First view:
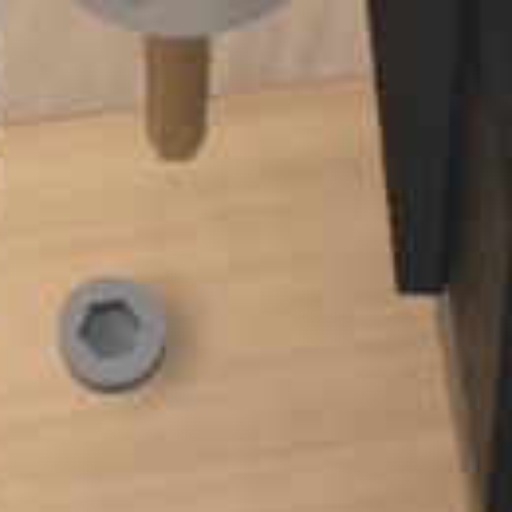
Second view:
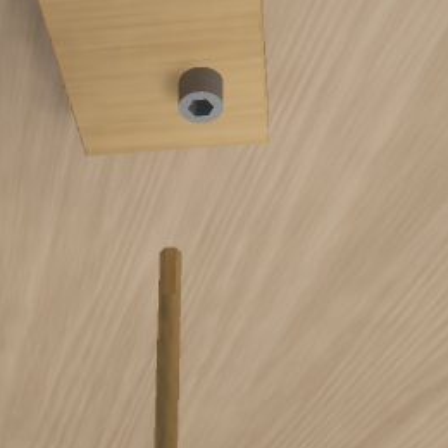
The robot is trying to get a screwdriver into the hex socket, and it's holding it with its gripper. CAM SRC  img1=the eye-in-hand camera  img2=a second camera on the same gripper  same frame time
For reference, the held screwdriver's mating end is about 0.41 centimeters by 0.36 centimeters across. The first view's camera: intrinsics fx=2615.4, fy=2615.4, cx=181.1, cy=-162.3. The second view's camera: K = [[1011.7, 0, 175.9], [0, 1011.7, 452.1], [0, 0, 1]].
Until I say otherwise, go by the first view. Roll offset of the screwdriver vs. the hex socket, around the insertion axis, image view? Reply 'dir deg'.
cw 8
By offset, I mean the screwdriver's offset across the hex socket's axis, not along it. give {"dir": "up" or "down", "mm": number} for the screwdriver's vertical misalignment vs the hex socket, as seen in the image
{"dir": "up", "mm": 9}
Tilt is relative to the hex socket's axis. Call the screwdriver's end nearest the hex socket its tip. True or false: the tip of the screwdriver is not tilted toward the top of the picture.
True
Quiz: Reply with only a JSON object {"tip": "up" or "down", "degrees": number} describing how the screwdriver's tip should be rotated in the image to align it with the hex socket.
{"tip": "up", "degrees": 3}
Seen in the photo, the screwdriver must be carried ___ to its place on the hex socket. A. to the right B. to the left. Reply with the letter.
B
